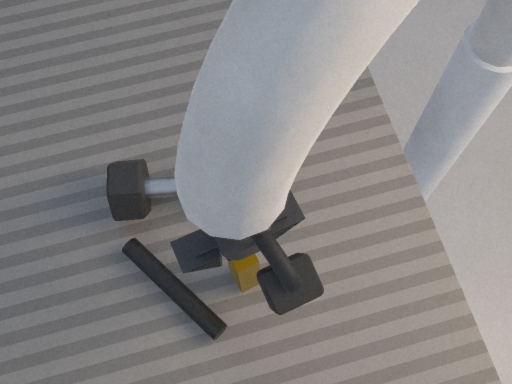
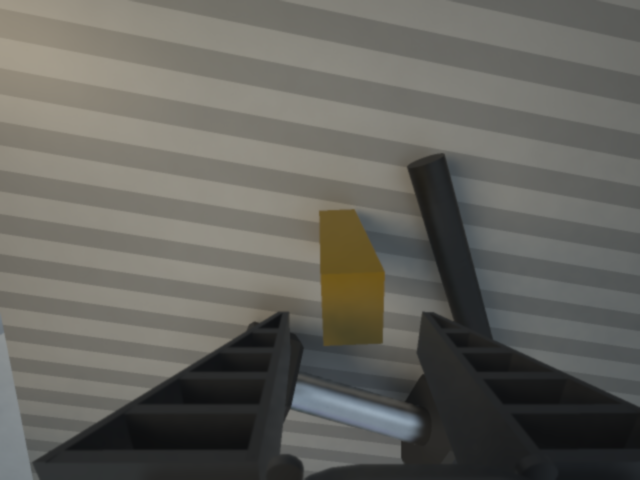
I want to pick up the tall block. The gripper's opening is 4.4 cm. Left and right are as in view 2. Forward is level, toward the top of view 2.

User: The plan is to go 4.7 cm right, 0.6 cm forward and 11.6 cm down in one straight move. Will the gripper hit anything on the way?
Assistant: Yes
